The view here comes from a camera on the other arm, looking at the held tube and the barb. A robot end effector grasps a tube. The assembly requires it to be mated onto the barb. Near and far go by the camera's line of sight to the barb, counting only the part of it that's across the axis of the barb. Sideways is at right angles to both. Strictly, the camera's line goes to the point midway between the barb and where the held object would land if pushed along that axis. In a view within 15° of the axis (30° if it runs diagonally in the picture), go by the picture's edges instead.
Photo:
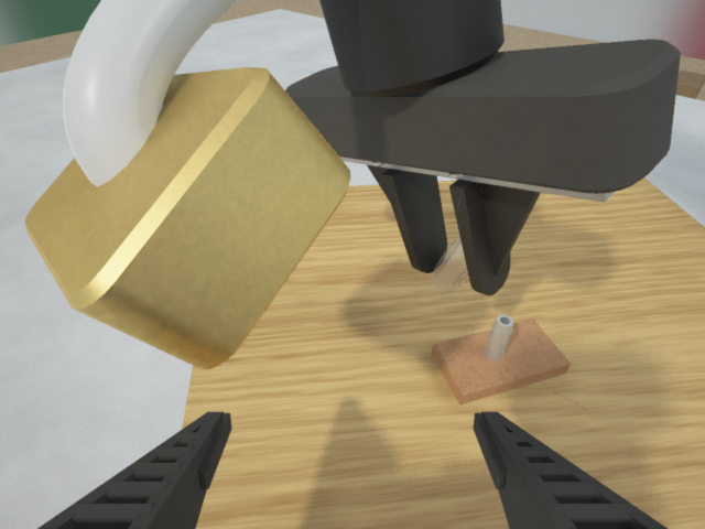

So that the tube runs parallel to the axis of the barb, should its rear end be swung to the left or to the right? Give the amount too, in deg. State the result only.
19.0° left
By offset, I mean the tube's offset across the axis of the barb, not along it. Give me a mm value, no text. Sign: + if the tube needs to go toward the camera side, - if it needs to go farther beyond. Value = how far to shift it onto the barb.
10.8
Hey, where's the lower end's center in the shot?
(443, 281)
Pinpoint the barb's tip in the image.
(505, 320)
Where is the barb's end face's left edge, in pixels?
(497, 318)
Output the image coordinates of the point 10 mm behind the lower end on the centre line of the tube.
(454, 266)
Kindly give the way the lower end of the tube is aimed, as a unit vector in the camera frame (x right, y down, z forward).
[-0.32, 0.64, 0.70]
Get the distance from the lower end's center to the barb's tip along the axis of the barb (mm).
2.2
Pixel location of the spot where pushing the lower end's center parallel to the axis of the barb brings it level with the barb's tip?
(443, 285)
